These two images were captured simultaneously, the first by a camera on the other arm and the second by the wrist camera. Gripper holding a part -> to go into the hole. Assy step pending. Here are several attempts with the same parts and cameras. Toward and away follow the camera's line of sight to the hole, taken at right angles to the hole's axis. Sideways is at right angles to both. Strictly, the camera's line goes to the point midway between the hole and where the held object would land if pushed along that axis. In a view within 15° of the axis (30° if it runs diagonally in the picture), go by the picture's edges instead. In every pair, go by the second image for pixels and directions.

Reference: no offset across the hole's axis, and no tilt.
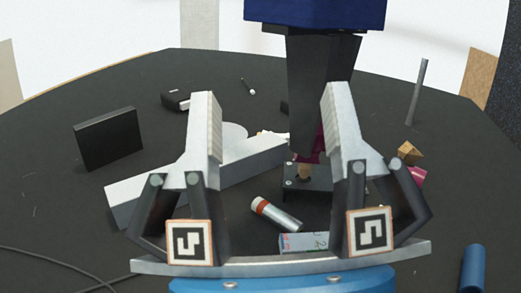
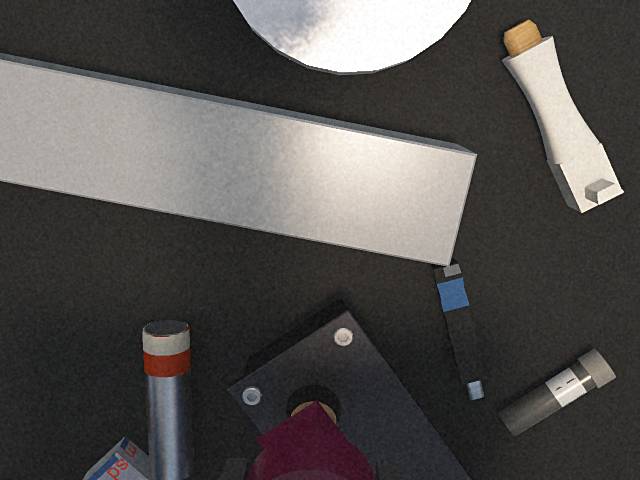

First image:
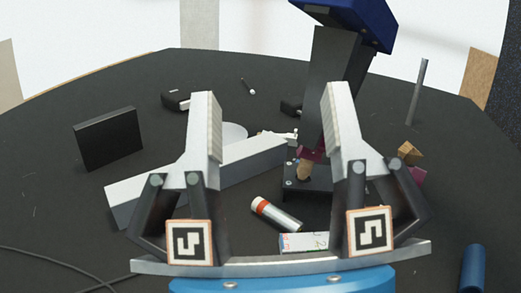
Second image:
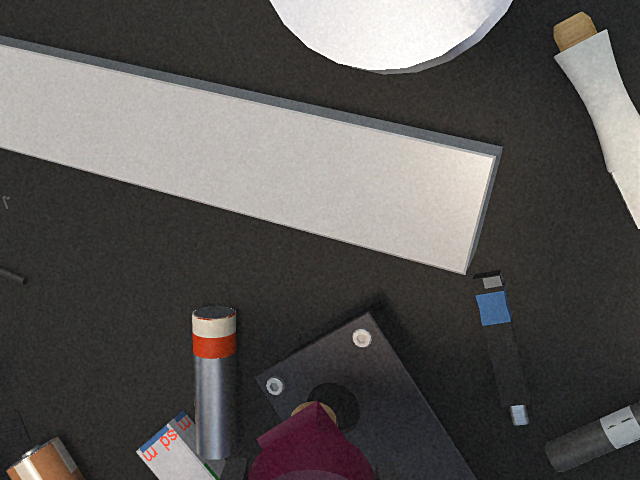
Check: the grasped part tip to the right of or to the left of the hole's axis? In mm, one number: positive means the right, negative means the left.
-4.2

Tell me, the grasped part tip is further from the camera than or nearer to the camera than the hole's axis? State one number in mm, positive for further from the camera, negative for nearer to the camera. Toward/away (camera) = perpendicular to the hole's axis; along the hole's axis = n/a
+3.3

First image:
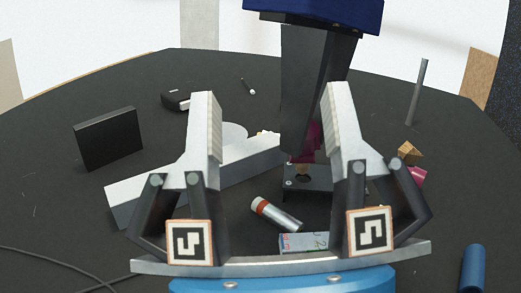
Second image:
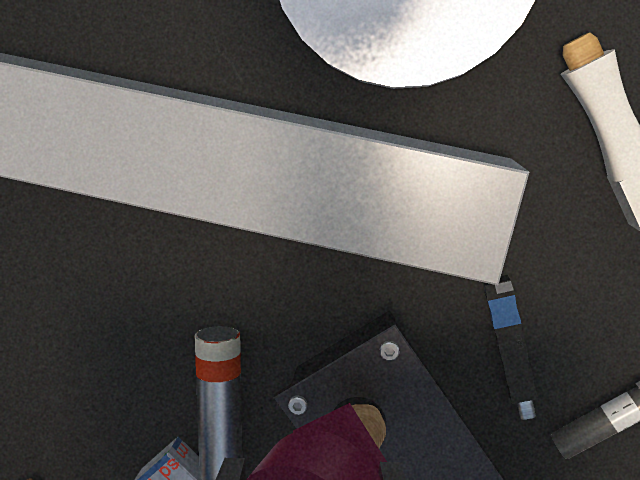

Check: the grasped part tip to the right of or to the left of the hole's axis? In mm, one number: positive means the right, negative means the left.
+3.1

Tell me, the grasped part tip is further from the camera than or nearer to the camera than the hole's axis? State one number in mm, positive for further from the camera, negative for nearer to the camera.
-4.2
